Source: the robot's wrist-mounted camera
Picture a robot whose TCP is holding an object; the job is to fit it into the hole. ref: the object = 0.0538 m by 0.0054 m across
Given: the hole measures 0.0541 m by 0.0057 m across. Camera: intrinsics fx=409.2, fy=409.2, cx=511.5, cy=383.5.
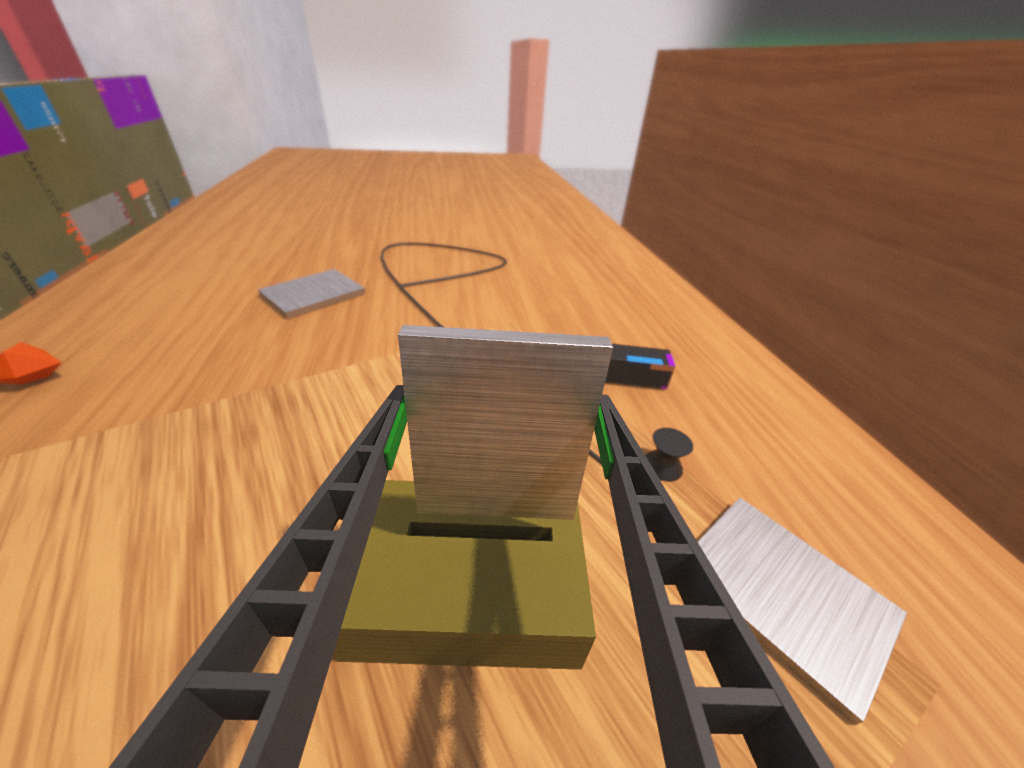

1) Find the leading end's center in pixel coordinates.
(496, 510)
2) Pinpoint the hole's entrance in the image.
(480, 531)
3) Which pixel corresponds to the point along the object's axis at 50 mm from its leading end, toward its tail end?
(502, 394)
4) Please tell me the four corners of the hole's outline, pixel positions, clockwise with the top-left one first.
(409, 521), (551, 527), (552, 541), (406, 535)
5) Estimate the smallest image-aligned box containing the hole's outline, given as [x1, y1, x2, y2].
[406, 521, 552, 541]
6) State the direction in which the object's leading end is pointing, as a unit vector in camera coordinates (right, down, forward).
[-0.06, 0.82, 0.57]
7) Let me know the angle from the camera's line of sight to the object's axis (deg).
38°
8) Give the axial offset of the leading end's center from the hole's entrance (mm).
16 mm
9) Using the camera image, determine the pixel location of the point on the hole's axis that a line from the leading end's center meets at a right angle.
(480, 506)
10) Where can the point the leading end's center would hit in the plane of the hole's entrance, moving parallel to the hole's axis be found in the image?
(494, 535)
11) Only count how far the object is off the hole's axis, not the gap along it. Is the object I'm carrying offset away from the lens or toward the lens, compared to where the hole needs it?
It's offset toward the lens.
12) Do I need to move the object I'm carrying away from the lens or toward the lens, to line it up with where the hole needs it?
I need to move it away from the lens.
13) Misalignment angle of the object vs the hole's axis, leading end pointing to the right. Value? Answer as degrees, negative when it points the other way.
-1
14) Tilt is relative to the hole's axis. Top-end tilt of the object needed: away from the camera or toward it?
The top end needs tilting 4° toward the camera.
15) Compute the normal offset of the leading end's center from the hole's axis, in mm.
6 mm
